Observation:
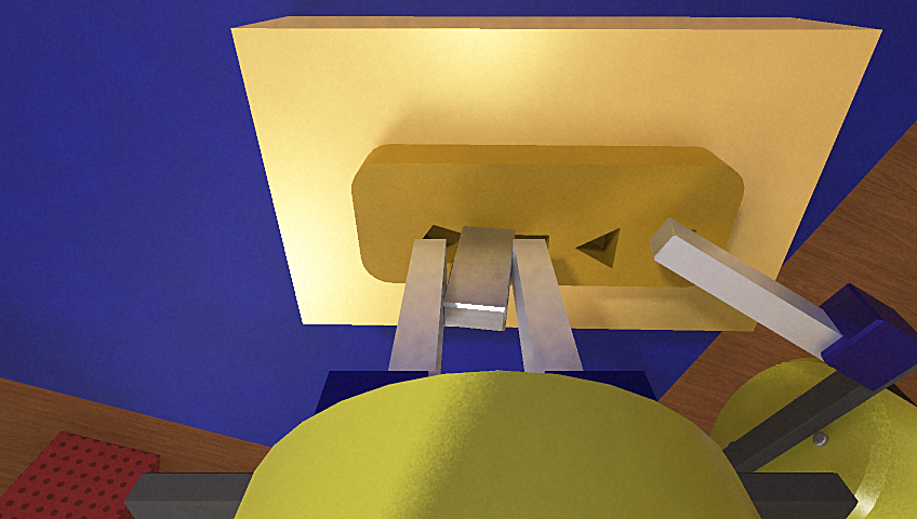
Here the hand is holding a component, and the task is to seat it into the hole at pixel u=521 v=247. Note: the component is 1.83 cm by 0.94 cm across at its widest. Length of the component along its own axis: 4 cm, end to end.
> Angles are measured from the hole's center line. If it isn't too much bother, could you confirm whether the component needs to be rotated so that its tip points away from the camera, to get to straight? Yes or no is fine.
Yes
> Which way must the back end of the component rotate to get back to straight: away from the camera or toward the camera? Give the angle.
Toward the camera, 6°
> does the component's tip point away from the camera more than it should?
no
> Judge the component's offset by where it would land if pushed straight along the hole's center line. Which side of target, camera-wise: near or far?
Near.
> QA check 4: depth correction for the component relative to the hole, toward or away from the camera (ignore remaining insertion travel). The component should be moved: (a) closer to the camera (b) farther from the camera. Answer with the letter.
b
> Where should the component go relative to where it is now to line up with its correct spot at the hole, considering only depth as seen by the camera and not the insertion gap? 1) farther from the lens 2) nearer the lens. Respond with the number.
1
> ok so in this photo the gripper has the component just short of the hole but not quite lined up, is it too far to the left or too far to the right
too far to the left
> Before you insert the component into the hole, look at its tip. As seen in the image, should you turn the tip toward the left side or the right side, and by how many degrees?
The left side, 8 degrees
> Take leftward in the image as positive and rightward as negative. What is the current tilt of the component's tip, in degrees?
-8°
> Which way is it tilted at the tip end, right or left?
right
